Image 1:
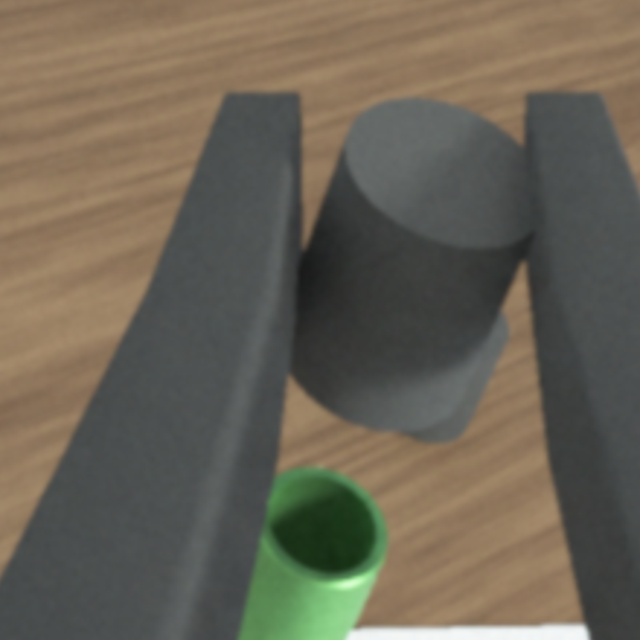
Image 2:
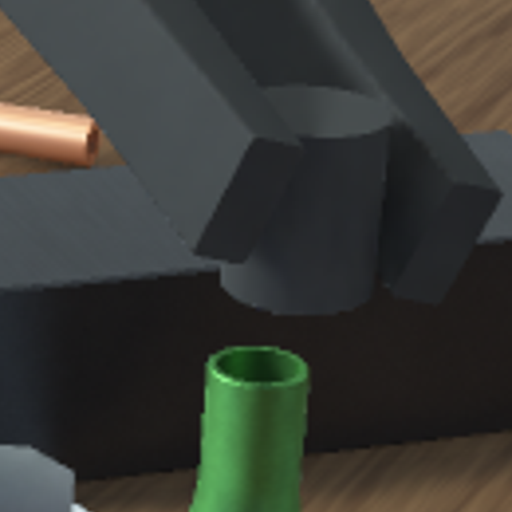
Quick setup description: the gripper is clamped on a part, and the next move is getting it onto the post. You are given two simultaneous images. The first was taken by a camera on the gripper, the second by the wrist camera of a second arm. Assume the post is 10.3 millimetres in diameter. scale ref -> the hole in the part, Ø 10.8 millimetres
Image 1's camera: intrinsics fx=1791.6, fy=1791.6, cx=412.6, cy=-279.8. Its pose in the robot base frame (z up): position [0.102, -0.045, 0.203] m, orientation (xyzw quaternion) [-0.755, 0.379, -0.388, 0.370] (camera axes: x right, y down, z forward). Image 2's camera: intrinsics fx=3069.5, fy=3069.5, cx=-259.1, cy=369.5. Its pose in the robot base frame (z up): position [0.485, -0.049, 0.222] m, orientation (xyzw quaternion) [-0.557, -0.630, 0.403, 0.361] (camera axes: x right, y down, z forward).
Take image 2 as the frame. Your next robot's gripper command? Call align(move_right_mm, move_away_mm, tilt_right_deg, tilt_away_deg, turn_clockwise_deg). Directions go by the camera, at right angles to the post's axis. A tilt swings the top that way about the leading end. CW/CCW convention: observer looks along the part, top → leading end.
align(-3.0, 5.5, 0, 0, 0)
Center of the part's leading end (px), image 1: (371, 352)
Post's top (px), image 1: (322, 523)
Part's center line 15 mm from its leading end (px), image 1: (432, 204)
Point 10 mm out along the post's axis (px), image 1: (362, 431)
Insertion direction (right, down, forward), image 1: [-0.31, 0.85, 0.43]
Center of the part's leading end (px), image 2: (295, 287)
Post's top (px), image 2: (258, 365)
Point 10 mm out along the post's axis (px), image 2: (266, 274)
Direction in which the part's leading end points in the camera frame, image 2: [-0.01, 0.91, 0.41]
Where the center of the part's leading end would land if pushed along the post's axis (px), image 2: (286, 390)
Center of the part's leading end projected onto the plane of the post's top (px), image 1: (328, 454)
